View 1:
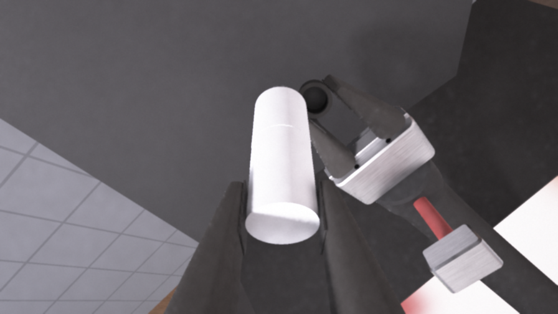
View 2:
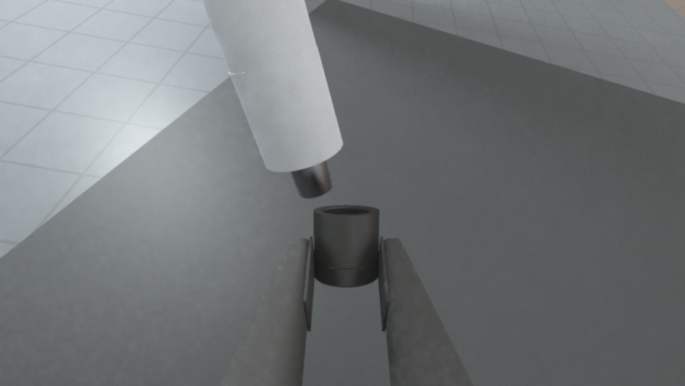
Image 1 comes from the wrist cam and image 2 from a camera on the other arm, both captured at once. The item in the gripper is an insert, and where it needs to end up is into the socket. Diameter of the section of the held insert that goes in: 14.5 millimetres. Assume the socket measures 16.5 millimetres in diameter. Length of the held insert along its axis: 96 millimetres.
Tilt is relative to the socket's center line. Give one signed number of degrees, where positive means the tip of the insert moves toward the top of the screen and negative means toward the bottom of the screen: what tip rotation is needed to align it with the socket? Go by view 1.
-25

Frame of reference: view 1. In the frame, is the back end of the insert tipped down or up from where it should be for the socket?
down

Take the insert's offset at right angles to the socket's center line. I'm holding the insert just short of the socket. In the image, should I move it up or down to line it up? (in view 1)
down

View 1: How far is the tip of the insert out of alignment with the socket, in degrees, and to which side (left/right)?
5 degrees, left

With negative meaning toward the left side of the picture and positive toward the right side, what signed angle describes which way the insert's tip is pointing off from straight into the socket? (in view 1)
-5°

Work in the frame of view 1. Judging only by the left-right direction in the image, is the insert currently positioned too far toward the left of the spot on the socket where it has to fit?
Yes

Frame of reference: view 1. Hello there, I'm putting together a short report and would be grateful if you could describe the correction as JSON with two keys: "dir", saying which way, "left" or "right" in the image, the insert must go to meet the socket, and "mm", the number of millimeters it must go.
{"dir": "right", "mm": 22}
